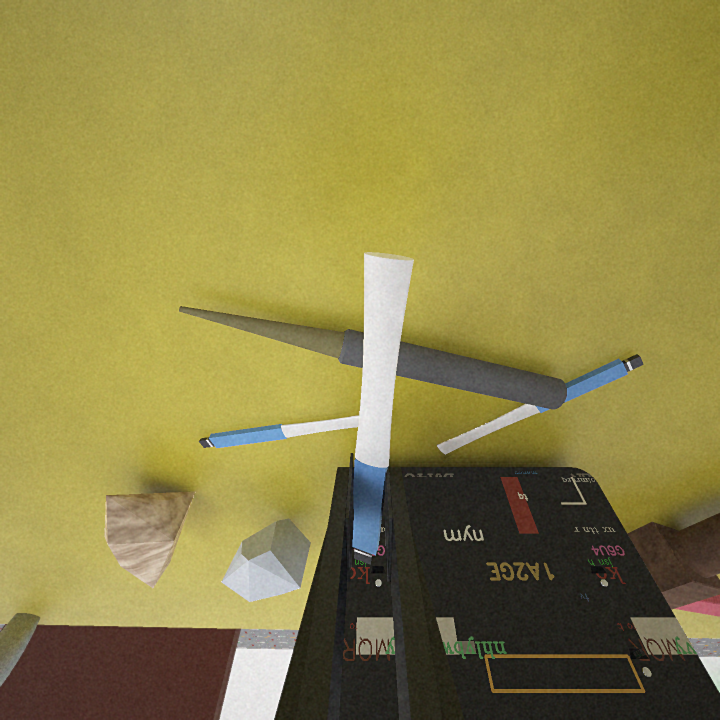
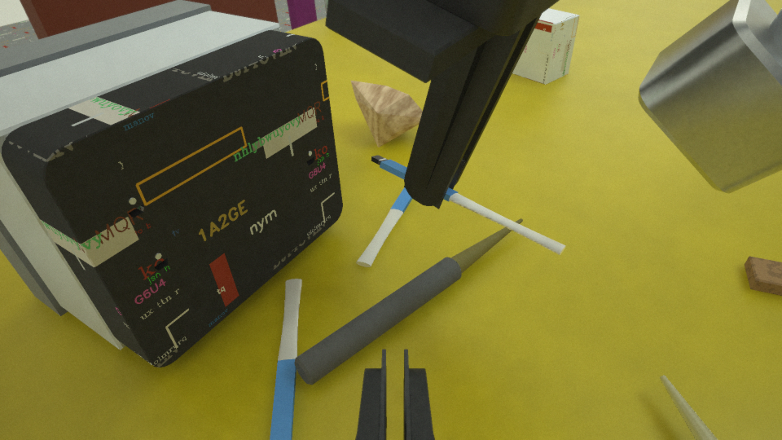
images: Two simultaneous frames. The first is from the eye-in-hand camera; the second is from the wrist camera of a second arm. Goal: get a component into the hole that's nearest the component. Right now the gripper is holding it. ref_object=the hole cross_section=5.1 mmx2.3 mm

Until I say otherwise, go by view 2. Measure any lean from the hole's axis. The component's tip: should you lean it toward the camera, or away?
away

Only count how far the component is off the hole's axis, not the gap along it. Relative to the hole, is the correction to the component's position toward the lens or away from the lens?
Away from the lens

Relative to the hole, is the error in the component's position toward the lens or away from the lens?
Toward the lens

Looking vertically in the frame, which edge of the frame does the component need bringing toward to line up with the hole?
The bottom edge

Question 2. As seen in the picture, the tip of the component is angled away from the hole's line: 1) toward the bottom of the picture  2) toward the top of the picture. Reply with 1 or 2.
2

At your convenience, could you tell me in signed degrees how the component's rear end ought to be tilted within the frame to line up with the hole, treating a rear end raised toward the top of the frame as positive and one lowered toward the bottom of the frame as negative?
+7°

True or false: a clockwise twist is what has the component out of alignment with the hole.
True

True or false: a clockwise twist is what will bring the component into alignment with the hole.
False

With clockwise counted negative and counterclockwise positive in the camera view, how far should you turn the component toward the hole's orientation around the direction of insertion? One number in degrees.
+19°
